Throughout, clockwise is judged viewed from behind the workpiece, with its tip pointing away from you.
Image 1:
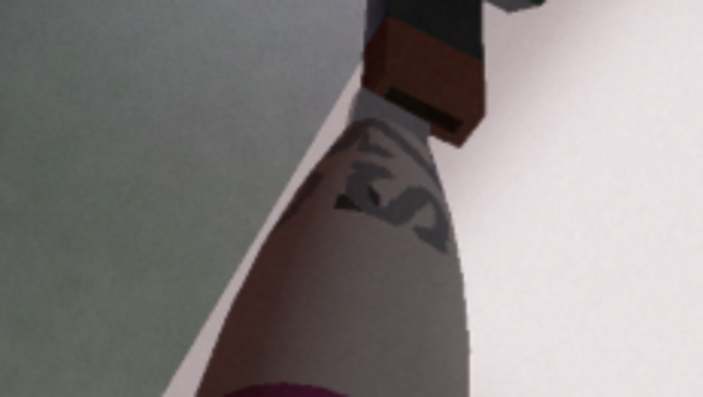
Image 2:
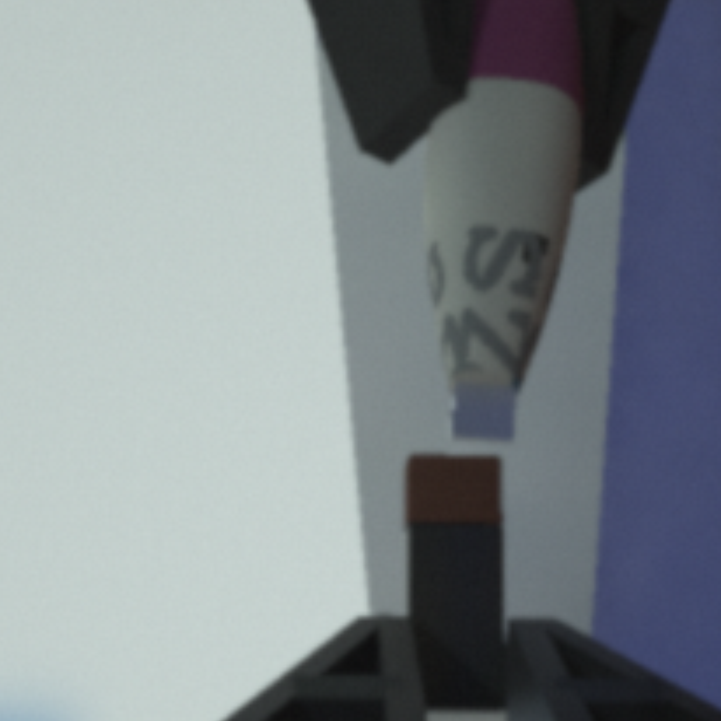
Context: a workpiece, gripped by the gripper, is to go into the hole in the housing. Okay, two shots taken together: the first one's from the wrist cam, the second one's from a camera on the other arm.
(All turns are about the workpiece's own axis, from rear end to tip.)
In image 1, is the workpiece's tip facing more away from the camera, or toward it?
Away
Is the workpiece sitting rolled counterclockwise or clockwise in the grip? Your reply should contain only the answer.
Clockwise
